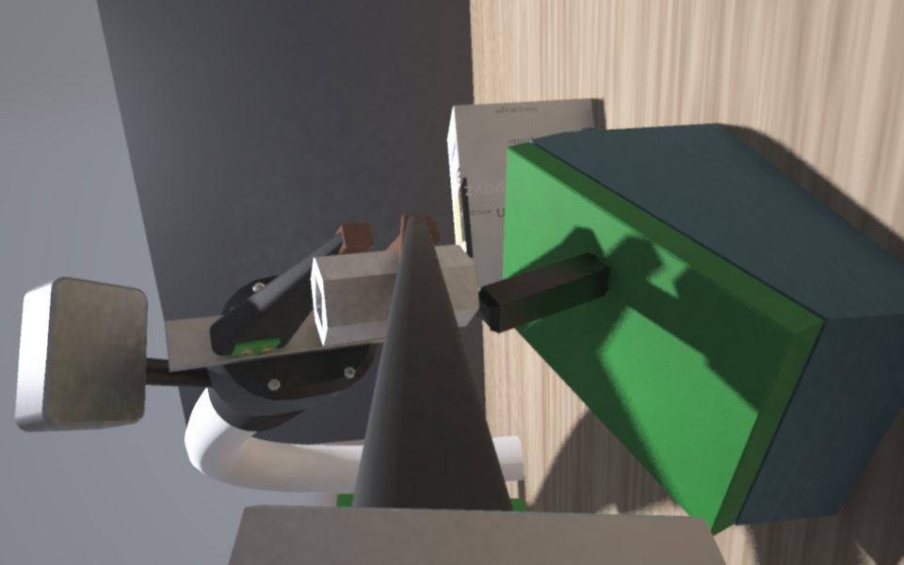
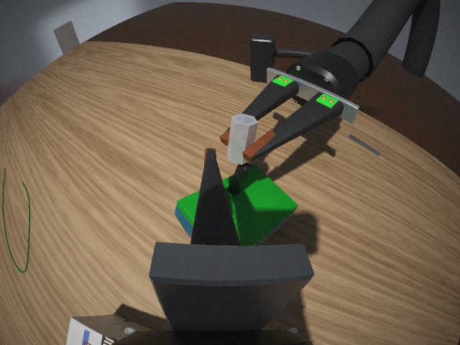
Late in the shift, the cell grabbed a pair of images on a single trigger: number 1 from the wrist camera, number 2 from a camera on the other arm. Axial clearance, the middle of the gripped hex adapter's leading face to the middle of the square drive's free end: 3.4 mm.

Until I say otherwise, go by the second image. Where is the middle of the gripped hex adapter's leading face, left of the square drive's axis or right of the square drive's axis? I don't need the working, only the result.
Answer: left

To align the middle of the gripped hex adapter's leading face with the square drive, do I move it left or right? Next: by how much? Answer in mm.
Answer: right, 8 mm

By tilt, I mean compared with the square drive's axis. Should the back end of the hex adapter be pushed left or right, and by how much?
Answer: Right, 10°

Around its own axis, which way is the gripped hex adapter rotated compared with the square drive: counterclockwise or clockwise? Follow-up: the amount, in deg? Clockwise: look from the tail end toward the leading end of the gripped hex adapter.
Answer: counterclockwise, 1 deg
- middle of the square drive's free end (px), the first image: x=483, y=312
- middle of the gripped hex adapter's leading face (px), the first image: x=464, y=285
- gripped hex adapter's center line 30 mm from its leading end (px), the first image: x=344, y=298
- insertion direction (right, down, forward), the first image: [0.89, -0.28, 0.36]
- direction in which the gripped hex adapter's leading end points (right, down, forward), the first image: [0.93, -0.10, 0.35]
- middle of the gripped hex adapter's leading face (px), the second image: x=238, y=157
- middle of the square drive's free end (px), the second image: x=246, y=164
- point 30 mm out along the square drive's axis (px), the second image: x=258, y=135
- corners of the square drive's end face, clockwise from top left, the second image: x=239, y=162, x=245, y=160, x=252, y=165, x=246, y=168
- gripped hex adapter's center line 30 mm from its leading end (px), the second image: x=243, y=126
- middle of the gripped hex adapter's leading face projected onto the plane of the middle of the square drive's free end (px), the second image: x=237, y=160
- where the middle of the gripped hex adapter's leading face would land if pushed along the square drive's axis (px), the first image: x=476, y=281
